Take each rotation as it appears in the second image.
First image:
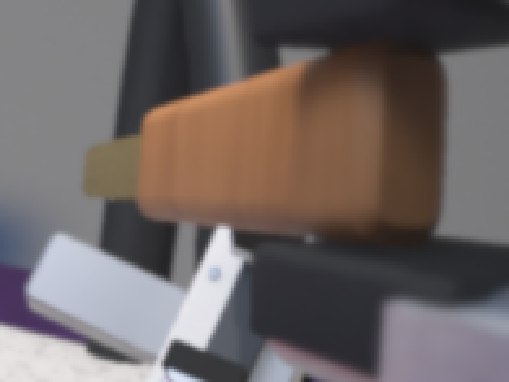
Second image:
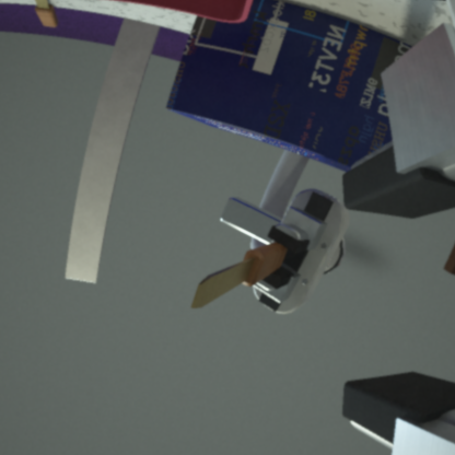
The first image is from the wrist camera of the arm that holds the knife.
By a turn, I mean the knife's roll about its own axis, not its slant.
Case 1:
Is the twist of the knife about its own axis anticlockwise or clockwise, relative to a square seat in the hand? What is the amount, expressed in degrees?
6° anticlockwise
